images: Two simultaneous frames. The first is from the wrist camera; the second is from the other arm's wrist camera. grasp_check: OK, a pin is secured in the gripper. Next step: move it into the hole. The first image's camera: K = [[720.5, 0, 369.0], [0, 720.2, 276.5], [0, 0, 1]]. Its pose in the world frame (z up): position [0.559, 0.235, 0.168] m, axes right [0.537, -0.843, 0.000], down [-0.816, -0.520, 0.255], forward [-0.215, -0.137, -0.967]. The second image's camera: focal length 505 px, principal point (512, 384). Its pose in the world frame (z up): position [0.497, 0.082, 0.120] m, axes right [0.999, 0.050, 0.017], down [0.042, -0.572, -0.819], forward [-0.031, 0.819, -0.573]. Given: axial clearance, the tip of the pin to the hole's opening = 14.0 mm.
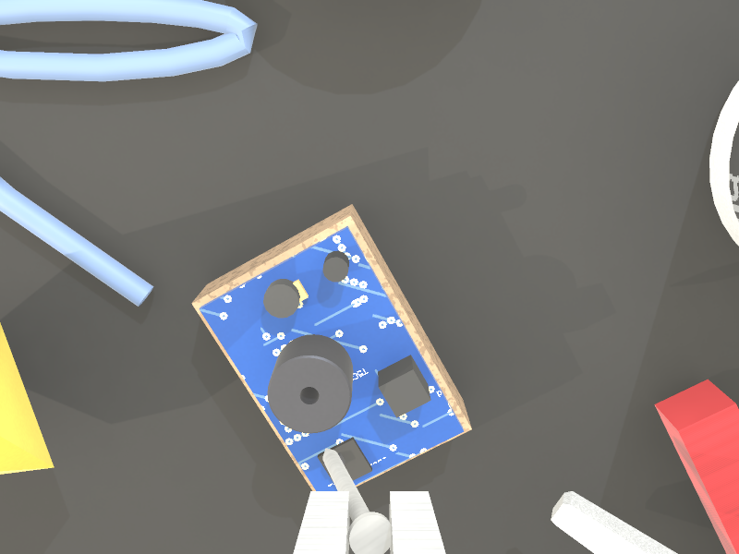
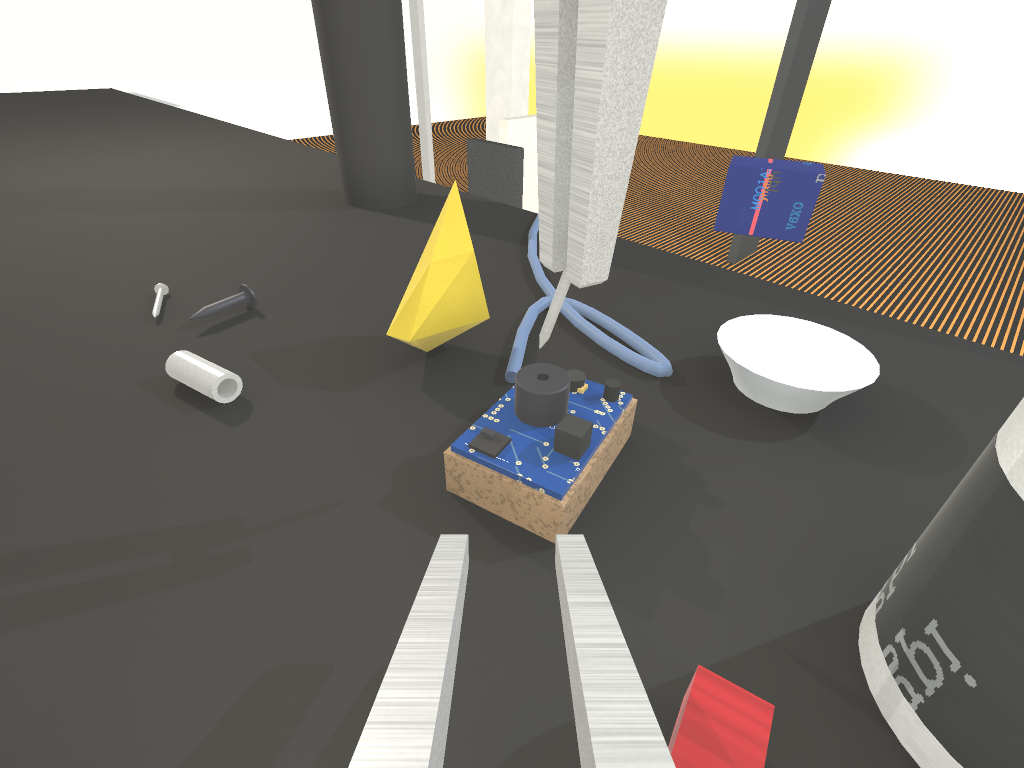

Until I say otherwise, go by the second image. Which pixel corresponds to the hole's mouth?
(542, 377)
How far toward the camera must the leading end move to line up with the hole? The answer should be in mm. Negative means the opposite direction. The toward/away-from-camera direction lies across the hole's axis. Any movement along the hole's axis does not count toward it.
-6.1
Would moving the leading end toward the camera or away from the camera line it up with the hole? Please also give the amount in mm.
away, 6.1 mm
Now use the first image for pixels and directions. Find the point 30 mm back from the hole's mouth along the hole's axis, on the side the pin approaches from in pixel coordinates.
(294, 471)
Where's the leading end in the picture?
(326, 449)
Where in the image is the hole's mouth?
(309, 395)
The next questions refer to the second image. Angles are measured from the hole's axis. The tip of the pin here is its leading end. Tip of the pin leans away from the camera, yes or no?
Yes
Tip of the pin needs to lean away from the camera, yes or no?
No
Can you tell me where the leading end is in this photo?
(539, 348)
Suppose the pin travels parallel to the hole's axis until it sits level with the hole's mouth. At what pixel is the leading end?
(537, 388)
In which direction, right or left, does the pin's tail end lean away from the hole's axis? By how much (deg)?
right, 14 degrees
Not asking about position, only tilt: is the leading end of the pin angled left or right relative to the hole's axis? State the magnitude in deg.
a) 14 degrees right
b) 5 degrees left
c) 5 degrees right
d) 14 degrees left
d
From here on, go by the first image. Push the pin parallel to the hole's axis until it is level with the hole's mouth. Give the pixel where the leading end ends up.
(330, 416)
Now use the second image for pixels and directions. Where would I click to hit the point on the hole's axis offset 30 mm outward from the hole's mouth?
(548, 287)
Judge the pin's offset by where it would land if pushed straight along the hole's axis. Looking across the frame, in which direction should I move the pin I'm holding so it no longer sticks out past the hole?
To the right.
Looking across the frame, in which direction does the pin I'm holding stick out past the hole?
To the left.
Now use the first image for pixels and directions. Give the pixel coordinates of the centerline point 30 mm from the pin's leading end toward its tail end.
(362, 519)
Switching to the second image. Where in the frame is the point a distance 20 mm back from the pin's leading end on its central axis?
(561, 290)
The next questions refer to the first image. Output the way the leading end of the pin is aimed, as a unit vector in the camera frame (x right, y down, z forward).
[-0.23, -0.11, 0.97]
